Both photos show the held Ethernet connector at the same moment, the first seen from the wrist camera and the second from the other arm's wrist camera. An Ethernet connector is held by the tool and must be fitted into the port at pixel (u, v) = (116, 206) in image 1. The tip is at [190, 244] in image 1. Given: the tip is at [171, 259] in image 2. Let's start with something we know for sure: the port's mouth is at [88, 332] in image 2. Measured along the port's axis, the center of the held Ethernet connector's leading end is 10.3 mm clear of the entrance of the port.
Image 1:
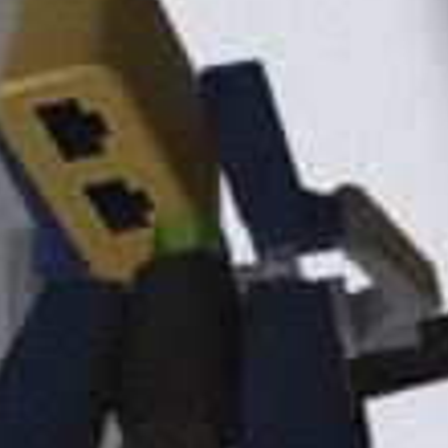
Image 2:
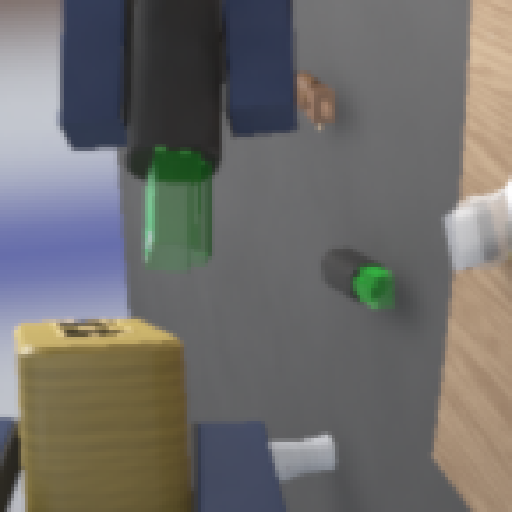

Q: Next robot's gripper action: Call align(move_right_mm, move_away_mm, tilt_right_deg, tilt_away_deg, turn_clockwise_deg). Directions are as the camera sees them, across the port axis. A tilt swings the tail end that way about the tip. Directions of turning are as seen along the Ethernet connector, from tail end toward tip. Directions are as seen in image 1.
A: align(-11.7, 4.2, 2, 21, -2)
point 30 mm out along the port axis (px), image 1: [98, 358]
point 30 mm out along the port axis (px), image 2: [79, 129]
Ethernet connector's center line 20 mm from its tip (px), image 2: [174, 136]
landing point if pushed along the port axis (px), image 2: [174, 328]
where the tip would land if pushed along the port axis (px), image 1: [193, 195]
